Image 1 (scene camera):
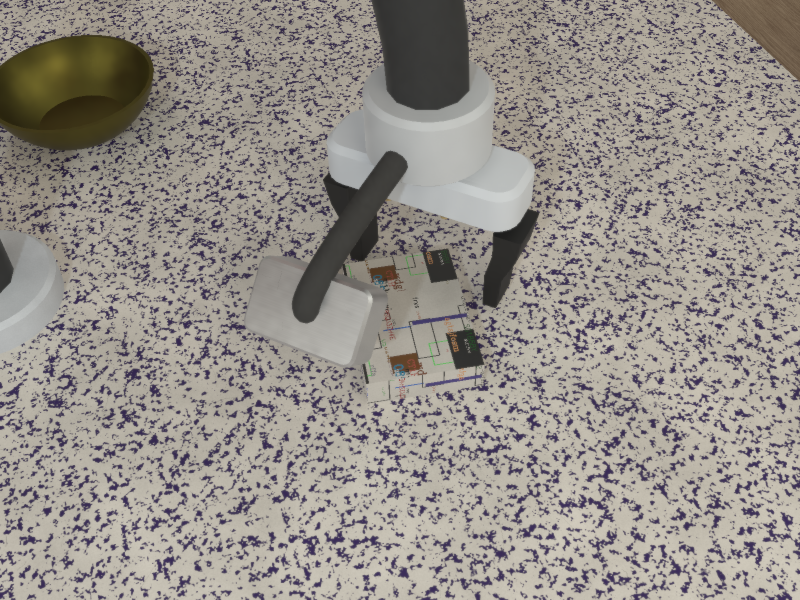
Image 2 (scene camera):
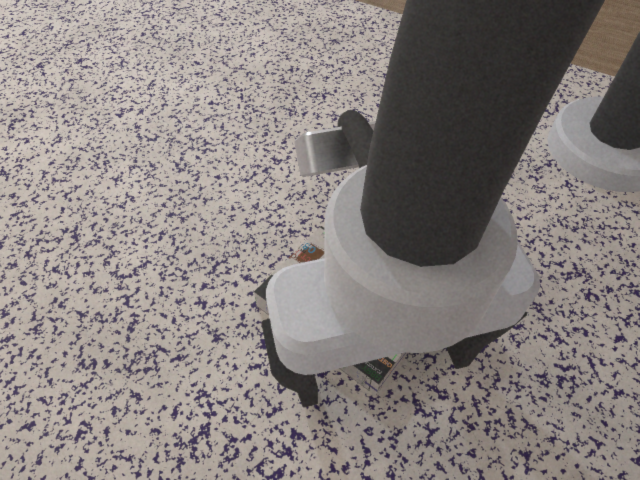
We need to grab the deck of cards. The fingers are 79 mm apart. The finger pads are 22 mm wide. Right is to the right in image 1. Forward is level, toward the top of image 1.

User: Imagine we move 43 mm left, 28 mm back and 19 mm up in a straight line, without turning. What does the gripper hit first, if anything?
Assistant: The deck of cards
